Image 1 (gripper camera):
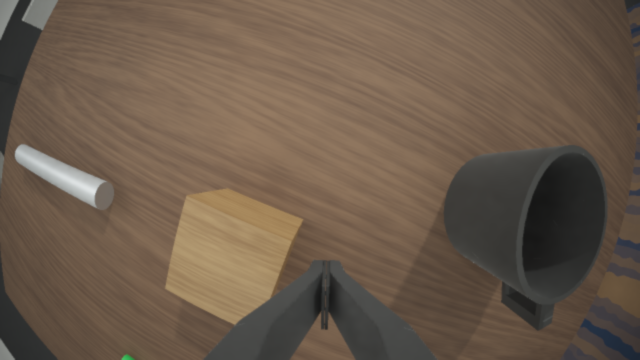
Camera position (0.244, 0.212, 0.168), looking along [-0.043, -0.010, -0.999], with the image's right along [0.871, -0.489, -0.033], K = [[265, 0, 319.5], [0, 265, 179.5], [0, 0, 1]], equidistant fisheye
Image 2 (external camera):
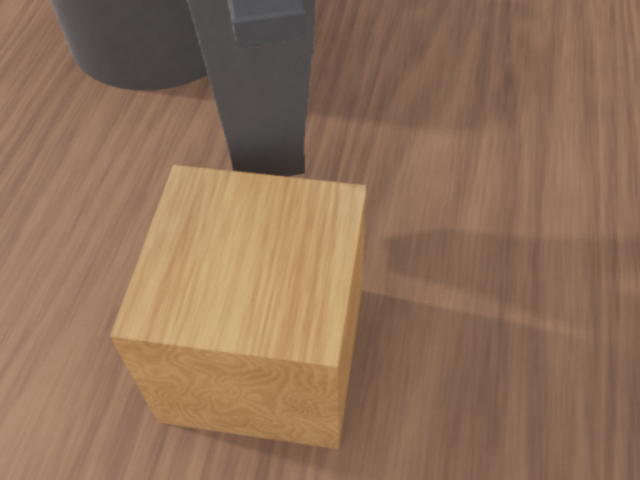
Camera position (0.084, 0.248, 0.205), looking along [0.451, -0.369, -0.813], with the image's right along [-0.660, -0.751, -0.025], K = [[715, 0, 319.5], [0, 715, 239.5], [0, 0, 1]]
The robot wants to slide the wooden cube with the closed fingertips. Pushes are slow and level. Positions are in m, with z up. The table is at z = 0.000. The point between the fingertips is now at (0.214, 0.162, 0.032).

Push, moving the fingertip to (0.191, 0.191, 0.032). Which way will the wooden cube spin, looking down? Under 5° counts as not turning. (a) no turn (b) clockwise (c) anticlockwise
c

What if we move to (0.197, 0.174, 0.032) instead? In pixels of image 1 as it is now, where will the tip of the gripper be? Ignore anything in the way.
(286, 274)

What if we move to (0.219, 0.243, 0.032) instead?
(257, 144)
